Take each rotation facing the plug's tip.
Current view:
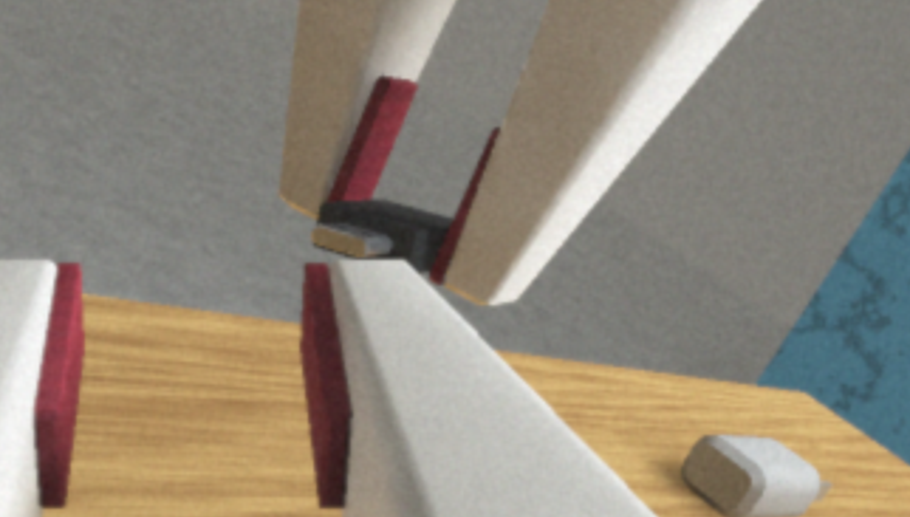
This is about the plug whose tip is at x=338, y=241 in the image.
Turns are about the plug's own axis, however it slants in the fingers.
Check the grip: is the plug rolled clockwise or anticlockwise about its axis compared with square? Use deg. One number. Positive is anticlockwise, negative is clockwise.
+10
